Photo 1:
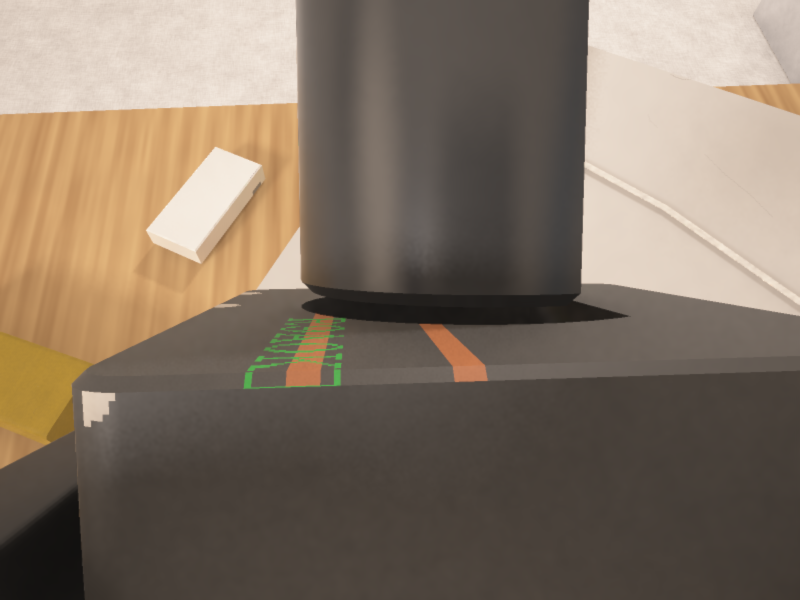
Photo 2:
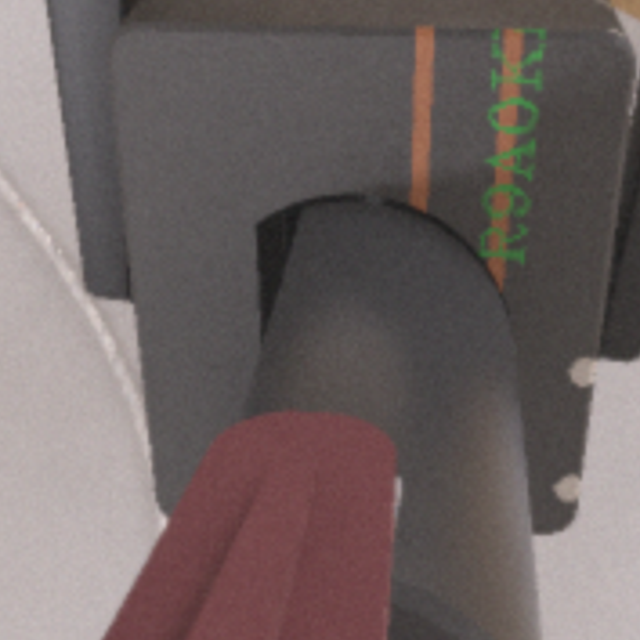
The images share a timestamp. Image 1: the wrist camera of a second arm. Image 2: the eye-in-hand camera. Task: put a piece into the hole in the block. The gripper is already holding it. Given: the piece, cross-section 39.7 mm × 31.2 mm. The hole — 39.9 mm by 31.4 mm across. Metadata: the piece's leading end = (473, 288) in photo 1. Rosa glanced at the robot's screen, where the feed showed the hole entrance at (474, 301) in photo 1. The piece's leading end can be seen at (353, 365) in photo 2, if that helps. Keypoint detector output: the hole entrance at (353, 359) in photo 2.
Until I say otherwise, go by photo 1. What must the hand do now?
Twist the piece 18 degrees anticlockwise, as seen from its tail end. Then slide it straight in.
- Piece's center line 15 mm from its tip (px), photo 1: (474, 157)
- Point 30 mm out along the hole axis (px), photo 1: (473, 35)
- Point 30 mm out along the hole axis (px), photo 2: (339, 479)
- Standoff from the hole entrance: 2 mm
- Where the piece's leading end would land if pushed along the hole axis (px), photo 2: (353, 360)
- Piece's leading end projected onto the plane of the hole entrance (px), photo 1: (473, 301)
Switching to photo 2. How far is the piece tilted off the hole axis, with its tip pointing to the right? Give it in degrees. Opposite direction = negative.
1
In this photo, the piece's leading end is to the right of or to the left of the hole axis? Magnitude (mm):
0 mm
